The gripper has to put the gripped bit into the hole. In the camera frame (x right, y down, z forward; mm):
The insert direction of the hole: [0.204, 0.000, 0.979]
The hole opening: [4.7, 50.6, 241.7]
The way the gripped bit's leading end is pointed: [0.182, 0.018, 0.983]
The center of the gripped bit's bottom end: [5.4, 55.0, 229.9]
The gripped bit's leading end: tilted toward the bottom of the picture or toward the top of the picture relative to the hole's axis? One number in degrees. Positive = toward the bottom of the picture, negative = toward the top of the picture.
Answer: +1
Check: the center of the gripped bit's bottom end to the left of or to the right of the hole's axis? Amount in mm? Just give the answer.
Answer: right, 3.1 mm
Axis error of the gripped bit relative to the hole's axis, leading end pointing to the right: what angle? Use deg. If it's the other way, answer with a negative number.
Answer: -1
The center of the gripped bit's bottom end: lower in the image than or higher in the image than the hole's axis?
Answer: lower
